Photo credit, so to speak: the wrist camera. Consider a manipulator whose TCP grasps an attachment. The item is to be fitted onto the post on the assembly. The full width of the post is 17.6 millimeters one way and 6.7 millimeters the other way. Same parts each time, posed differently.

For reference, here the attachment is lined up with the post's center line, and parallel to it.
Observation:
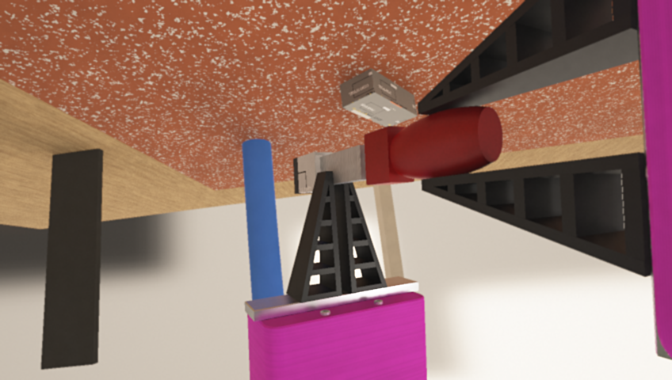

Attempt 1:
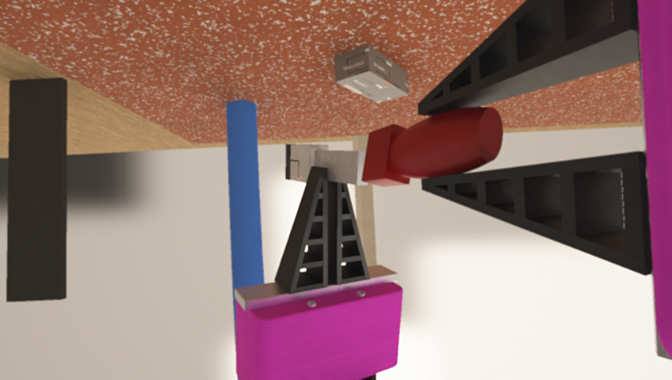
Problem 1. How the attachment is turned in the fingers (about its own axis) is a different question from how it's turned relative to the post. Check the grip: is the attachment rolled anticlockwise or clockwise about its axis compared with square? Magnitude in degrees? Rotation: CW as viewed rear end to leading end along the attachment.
13.6° clockwise

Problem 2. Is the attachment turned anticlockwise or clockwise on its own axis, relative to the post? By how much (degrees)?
13.6° clockwise

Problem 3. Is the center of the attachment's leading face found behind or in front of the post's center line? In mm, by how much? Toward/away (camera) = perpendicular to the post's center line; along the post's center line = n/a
1.4 mm in front

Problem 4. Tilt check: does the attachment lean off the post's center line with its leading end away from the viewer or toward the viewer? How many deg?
4.0° away
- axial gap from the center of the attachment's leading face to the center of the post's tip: 12.8 mm
